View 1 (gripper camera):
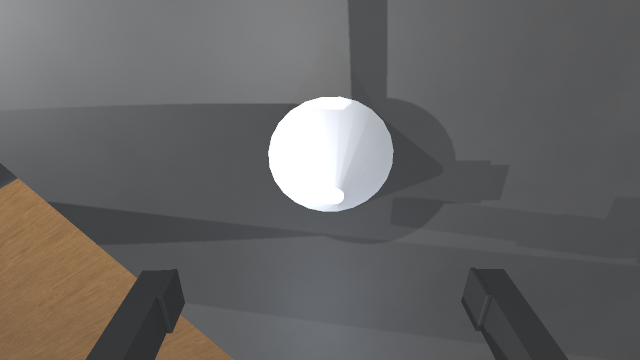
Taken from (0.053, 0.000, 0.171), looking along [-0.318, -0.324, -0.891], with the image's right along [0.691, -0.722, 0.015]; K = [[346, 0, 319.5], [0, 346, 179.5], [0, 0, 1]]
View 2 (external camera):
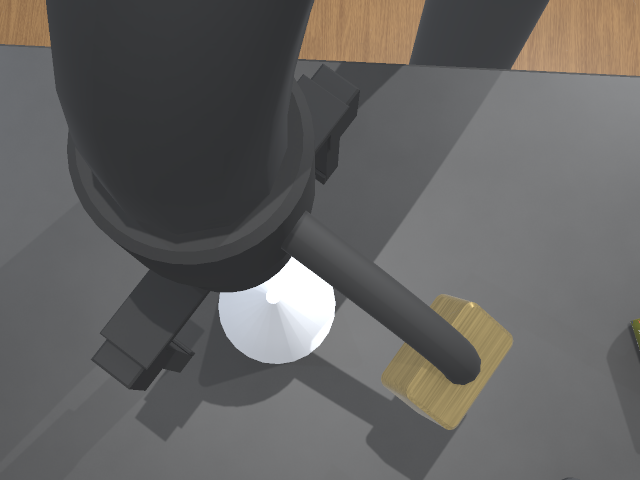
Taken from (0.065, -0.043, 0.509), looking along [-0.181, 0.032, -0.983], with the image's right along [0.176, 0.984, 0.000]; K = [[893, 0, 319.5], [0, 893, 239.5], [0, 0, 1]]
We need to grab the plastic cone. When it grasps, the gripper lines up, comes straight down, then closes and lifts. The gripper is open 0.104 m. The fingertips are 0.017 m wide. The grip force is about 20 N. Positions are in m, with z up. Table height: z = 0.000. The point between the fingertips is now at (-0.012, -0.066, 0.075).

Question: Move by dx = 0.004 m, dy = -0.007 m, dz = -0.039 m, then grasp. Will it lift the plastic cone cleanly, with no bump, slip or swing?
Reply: No.

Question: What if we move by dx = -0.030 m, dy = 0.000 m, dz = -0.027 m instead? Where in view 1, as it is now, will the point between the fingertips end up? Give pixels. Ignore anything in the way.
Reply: (278, 278)

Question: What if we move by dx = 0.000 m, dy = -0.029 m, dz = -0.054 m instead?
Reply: (360, 239)

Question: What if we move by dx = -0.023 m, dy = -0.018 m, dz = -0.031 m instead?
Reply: (316, 284)

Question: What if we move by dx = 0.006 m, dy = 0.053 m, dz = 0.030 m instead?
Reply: (183, 248)
